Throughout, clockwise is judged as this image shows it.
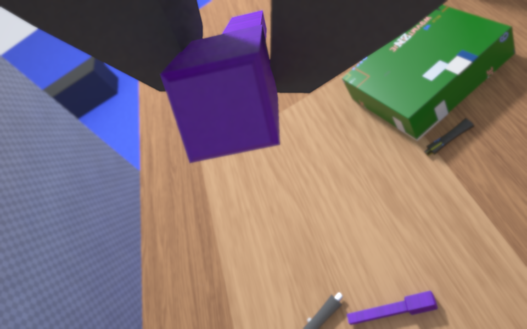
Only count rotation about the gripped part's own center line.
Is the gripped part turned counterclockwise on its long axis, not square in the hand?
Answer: Yes
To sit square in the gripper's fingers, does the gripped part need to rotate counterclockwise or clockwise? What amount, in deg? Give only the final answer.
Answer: Clockwise, 13°
